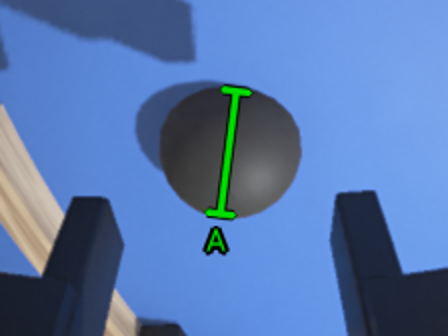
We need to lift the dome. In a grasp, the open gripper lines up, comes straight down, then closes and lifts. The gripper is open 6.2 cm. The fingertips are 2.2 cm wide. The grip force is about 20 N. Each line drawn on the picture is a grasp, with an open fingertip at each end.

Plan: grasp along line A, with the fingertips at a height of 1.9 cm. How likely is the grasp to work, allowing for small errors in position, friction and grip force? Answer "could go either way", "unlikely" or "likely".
unlikely
